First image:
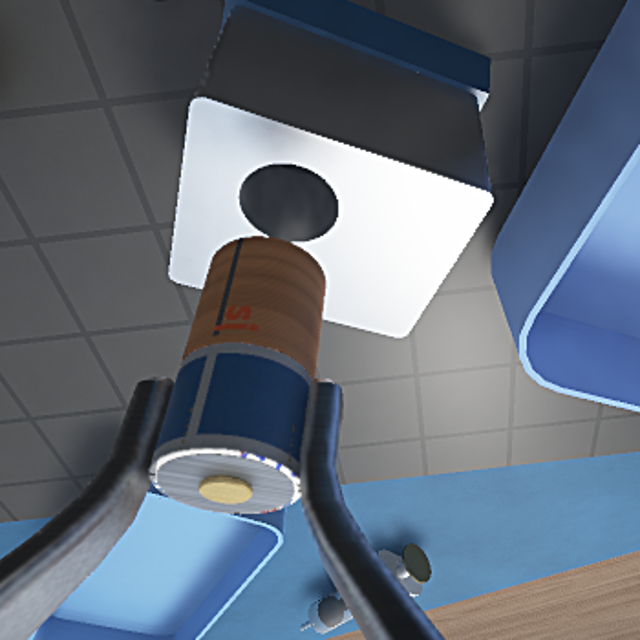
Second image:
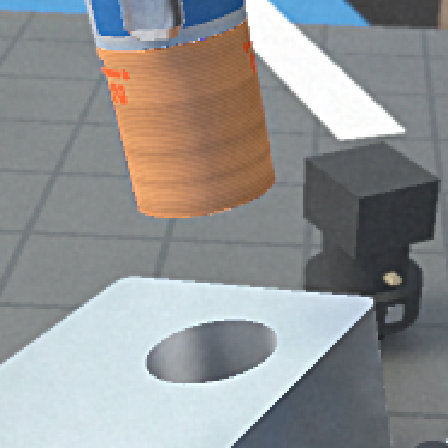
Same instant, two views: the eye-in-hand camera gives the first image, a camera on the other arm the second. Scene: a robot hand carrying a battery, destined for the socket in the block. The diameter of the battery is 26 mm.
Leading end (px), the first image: (268, 278)
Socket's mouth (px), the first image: (289, 205)
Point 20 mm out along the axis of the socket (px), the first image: (279, 257)
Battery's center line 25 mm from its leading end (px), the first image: (250, 368)
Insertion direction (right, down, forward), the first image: [0.01, -0.77, 0.64]
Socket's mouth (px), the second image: (211, 350)
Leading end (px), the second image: (205, 192)
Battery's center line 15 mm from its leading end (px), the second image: (188, 109)
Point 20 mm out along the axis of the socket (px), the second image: (191, 256)
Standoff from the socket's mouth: 32 mm
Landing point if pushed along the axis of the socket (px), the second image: (237, 348)
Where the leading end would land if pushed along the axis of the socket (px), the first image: (286, 189)

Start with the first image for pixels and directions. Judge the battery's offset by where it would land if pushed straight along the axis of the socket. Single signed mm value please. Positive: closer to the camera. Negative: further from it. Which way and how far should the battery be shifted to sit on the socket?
-5

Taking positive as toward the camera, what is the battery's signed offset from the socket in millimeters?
+5 mm

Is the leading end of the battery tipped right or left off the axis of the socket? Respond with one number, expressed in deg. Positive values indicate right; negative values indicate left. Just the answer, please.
0

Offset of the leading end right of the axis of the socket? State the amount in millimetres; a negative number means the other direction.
-1

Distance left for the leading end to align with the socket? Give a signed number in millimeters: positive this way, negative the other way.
-1

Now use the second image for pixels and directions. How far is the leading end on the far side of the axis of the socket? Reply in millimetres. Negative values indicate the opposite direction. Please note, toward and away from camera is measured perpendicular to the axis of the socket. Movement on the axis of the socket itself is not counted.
-2

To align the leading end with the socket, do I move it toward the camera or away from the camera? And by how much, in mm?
2 mm away

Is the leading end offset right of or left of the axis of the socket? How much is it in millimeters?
5 mm right

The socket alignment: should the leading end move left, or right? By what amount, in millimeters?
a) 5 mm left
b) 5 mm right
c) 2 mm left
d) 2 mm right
a
